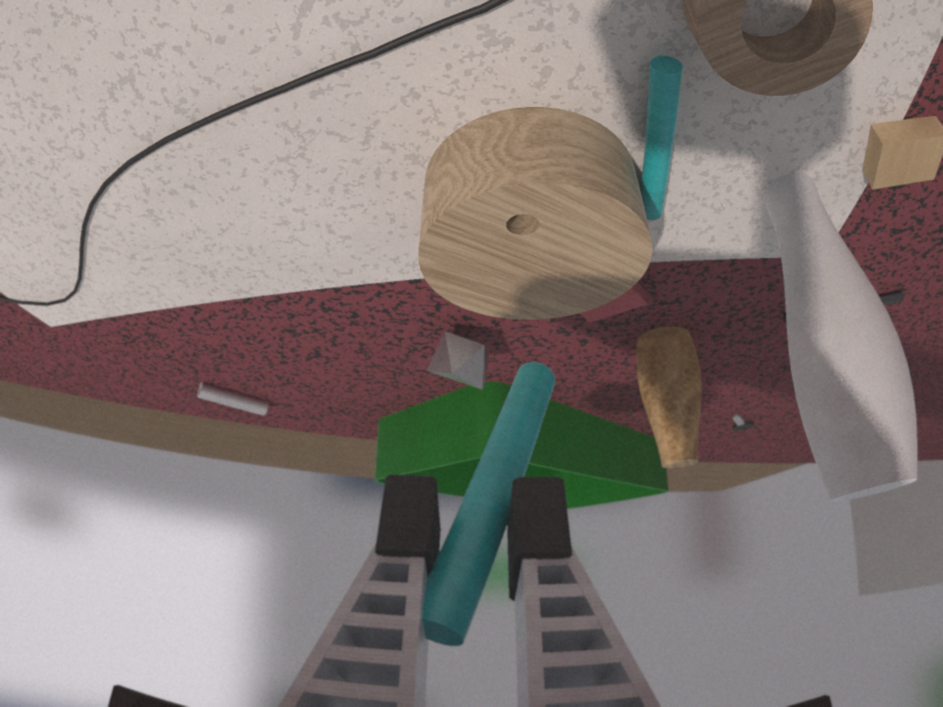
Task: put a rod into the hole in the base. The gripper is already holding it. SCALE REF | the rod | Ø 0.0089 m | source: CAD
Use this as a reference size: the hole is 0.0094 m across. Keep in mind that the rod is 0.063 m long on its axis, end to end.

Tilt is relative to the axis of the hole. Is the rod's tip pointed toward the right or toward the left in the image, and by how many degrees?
Toward the right, 15°
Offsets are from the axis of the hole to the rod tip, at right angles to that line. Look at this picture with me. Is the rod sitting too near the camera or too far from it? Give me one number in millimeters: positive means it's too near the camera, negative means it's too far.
+3.9 mm
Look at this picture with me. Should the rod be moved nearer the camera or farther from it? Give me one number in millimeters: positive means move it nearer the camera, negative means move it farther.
-3.9 mm
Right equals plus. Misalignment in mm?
1.4 mm
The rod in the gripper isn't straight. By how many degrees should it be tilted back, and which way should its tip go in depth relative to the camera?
30°, tip toward the camera
